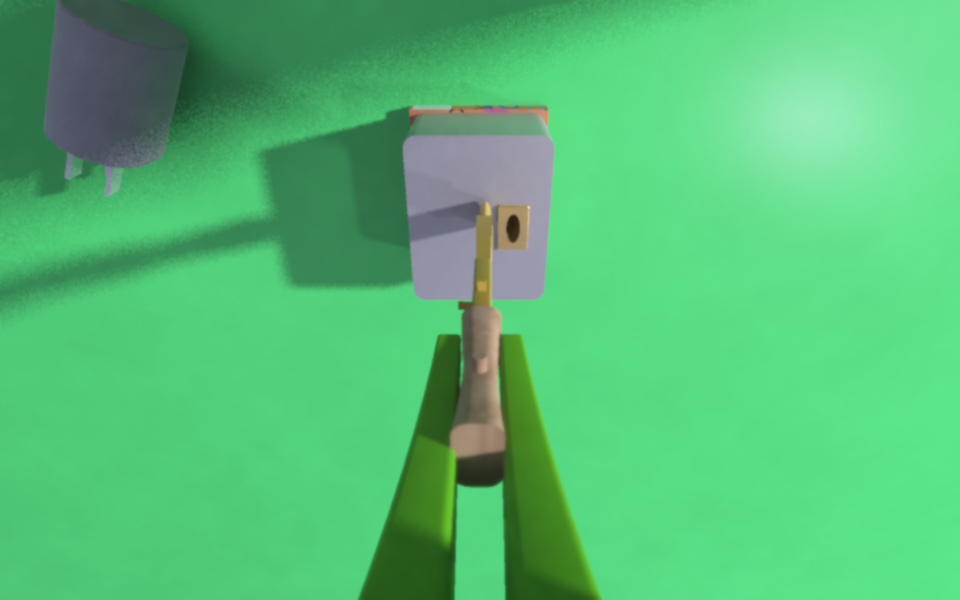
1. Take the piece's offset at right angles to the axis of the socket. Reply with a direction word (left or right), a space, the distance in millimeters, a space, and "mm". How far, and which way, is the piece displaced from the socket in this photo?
left 8.9 mm

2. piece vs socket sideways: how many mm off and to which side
8.9 mm, left

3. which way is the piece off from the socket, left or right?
left

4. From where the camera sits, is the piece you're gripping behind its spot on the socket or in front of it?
In front
